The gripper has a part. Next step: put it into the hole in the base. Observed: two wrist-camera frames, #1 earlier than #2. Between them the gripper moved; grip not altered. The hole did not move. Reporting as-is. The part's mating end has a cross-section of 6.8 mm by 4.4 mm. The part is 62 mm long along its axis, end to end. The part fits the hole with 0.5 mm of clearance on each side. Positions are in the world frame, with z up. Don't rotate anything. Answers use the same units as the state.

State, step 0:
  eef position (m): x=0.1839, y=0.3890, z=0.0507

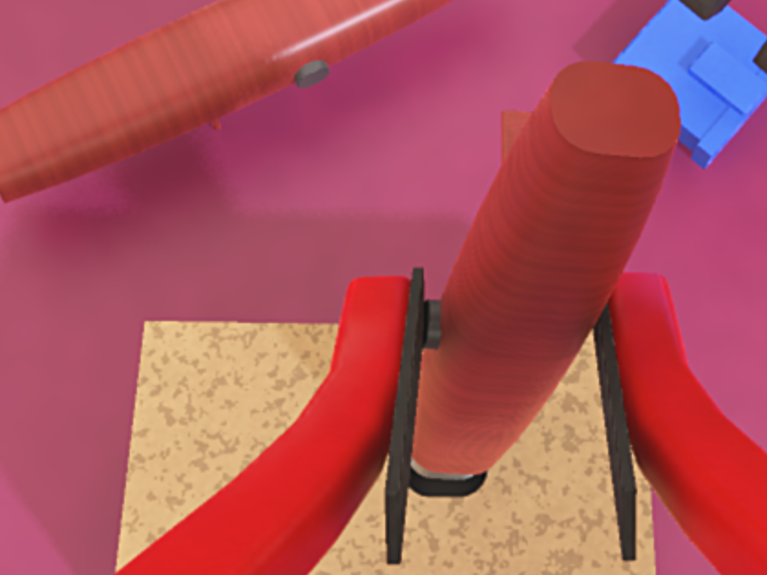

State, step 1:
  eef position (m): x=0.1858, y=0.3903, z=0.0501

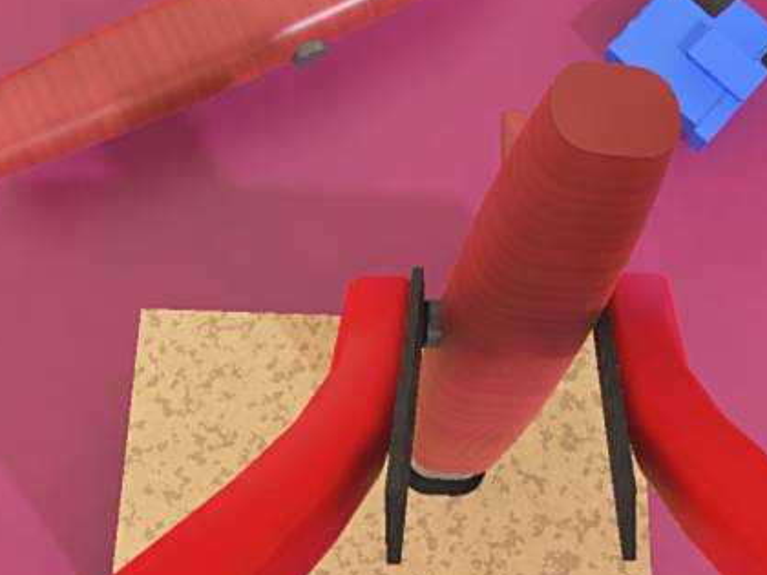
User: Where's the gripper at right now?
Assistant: x=0.1858, y=0.3903, z=0.0501

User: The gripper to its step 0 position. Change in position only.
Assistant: x=-0.0019, y=-0.0013, z=0.0006
